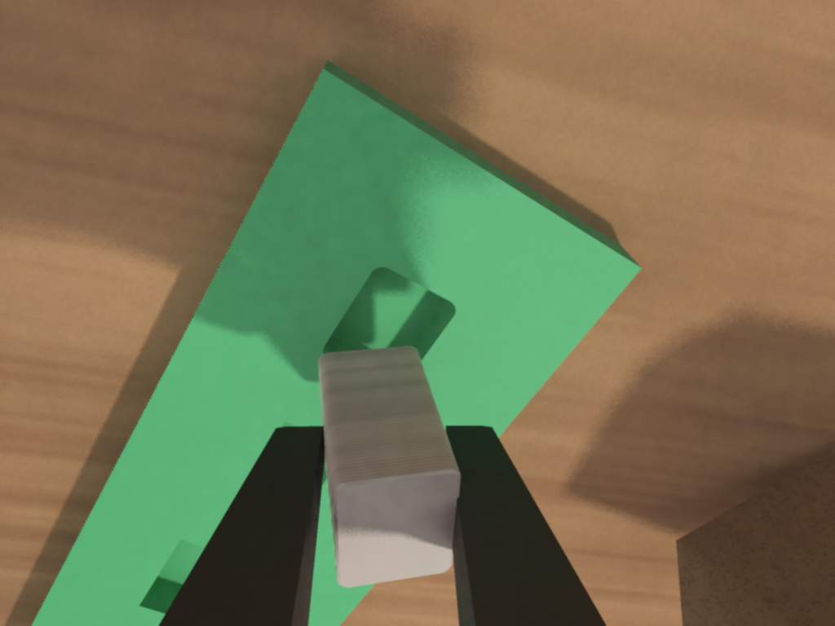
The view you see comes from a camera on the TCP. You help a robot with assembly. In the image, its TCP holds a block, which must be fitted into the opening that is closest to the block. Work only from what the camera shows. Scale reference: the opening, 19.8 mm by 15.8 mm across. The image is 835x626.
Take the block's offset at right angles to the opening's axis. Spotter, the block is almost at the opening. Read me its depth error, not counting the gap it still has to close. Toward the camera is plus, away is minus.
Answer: -5.2 mm

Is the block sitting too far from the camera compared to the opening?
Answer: Yes

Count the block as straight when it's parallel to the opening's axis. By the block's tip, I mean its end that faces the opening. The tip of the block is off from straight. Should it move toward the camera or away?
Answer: away

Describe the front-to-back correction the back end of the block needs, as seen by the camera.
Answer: Leaning toward the camera

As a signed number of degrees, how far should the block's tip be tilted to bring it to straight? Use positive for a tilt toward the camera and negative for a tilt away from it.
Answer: -3°

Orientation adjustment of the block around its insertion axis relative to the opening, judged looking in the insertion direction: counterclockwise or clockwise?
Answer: clockwise

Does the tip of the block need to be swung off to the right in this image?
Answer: Yes.

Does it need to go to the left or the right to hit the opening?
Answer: right

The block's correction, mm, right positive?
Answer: 3.5 mm

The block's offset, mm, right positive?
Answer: -3.5 mm
